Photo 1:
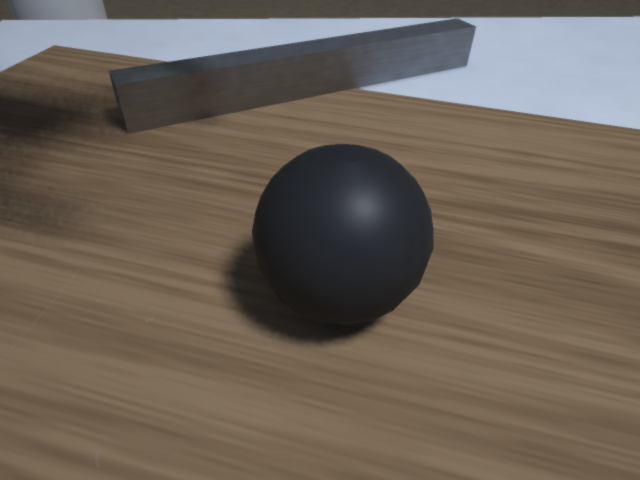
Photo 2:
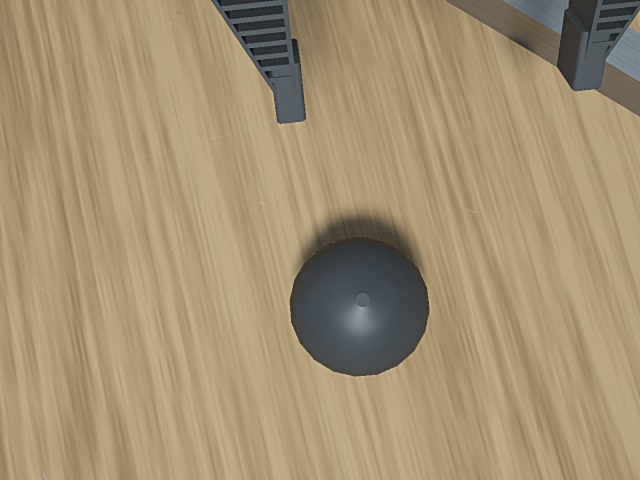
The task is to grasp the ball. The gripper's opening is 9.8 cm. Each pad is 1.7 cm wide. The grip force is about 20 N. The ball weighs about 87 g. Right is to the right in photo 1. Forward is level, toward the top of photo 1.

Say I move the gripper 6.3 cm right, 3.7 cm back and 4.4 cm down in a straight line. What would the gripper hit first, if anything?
Nothing
